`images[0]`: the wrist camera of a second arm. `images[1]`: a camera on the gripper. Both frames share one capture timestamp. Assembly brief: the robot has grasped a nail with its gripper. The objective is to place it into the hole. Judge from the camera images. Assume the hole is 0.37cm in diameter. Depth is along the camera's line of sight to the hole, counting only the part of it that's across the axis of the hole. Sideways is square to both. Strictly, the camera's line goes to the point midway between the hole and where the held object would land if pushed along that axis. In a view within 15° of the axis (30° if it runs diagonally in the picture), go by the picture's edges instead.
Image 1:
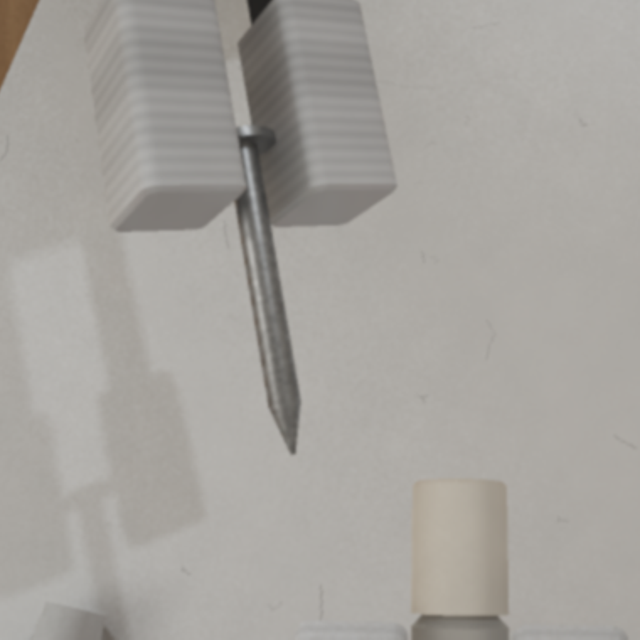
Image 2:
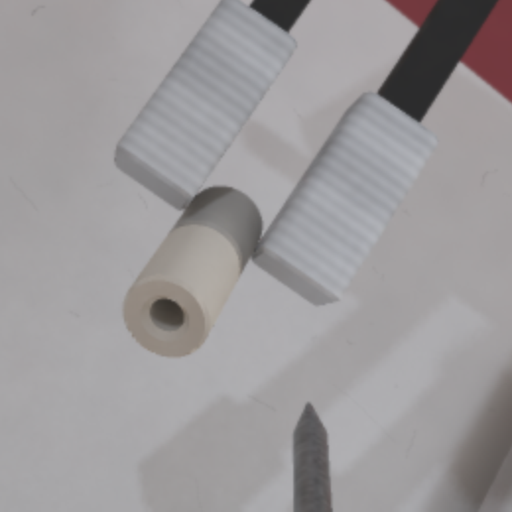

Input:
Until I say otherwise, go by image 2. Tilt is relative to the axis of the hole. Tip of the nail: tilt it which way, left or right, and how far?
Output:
12° to the right

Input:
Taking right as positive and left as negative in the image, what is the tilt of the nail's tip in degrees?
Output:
-12°
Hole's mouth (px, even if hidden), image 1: [459, 482]
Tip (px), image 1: [293, 454]
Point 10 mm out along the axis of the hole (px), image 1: [459, 381]
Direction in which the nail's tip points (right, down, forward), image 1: [0.19, 0.96, -0.22]
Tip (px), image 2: [308, 404]
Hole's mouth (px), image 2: [164, 318]
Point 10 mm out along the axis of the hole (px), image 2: [131, 372]
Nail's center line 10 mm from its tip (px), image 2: [311, 471]
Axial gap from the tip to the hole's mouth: 2.2 mm
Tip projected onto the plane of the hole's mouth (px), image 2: [313, 391]
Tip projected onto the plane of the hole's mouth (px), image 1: [292, 477]
